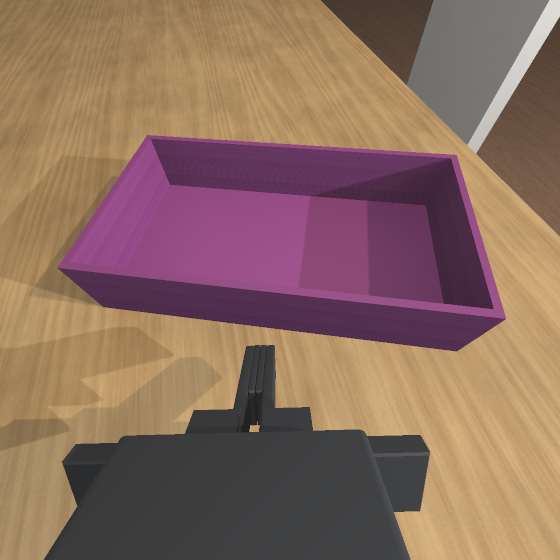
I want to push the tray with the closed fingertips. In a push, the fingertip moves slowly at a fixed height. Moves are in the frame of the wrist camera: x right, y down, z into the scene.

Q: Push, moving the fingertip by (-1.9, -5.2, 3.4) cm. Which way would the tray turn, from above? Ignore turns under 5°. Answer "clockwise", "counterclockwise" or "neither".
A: clockwise

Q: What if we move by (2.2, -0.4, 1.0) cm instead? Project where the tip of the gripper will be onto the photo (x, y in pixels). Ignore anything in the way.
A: (310, 344)

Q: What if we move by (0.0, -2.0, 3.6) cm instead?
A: (265, 305)
